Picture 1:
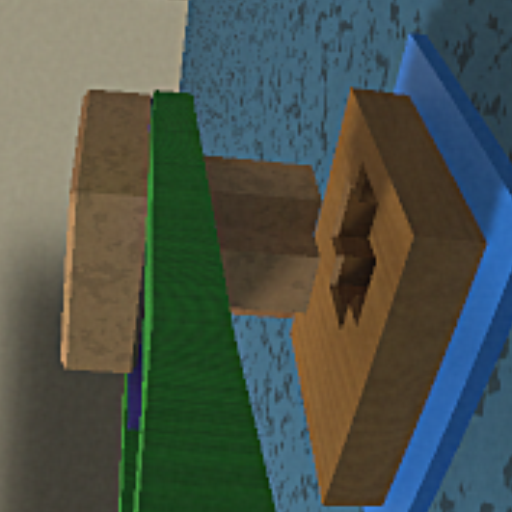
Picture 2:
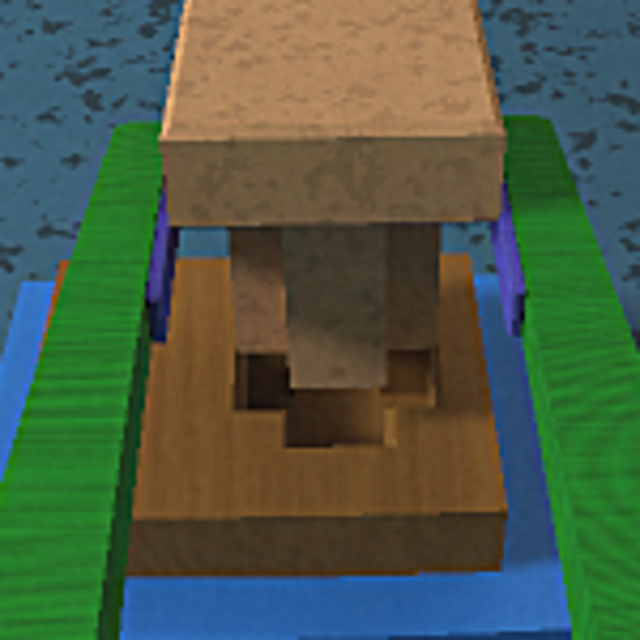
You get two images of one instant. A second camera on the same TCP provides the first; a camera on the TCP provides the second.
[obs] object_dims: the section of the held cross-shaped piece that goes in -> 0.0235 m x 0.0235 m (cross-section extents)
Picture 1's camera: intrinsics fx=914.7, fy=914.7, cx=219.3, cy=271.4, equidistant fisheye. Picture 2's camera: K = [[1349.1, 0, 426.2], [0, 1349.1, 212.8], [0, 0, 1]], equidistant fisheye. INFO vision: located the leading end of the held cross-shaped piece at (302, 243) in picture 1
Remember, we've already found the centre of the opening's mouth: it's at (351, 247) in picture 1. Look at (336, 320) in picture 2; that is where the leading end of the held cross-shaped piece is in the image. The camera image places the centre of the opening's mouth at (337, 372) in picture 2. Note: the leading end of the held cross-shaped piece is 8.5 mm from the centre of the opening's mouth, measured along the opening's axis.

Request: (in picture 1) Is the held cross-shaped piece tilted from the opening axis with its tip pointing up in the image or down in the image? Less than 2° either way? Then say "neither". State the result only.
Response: neither
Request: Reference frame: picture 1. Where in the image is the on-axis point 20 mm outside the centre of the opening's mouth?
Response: (234, 237)
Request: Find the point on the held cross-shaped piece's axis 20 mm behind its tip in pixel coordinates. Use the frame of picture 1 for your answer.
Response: (182, 233)
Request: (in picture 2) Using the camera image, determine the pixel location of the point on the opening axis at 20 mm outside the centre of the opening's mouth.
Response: (335, 245)
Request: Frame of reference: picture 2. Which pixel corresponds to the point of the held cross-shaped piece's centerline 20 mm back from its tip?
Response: (333, 185)
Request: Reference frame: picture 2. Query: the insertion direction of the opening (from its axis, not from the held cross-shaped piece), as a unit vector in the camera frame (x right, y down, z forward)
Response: [-0.03, 0.81, 0.59]
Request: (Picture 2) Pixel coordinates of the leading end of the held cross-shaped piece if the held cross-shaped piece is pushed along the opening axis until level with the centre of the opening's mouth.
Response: (337, 371)
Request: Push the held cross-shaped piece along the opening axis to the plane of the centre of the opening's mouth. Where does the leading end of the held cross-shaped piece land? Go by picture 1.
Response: (351, 247)
